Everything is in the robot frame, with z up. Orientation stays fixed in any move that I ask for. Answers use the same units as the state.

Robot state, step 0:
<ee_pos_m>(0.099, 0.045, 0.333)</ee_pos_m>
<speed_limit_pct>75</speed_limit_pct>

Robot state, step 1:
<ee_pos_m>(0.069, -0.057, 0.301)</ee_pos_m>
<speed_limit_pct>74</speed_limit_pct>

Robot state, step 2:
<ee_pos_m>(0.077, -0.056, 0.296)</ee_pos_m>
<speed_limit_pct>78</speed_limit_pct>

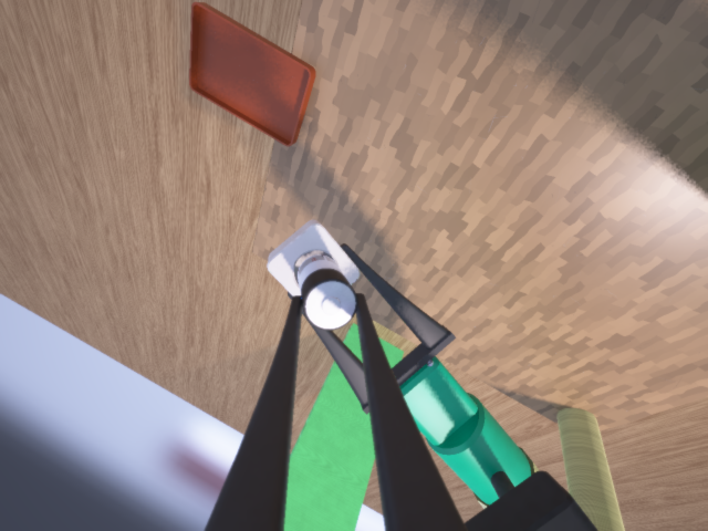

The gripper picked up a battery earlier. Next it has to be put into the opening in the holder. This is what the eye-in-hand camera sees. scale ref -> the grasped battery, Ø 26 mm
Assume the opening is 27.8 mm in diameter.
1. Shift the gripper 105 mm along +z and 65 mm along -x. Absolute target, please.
(0.012, -0.056, 0.401)

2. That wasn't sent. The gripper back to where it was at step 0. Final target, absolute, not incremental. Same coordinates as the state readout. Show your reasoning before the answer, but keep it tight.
Now at (0.077, -0.056, 0.296)
Move by (0.022, 0.101, 0.037)
x: 0.077 + 0.022 = 0.099
y: -0.056 + 0.101 = 0.045
z: 0.296 + 0.037 = 0.333
So: (0.099, 0.045, 0.333)
